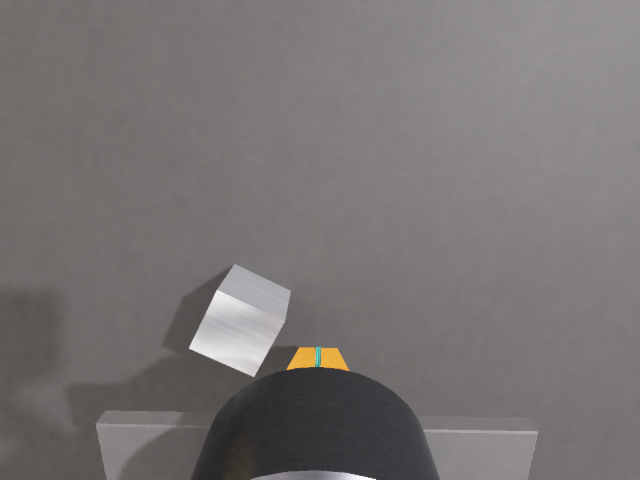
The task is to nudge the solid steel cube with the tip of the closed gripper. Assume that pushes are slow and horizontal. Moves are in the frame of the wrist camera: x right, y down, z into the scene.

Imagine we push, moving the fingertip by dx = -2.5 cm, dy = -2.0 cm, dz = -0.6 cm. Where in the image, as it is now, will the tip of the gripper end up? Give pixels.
(258, 309)

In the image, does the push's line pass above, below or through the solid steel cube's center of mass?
Above it

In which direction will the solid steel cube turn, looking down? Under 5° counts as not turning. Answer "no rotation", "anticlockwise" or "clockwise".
anticlockwise
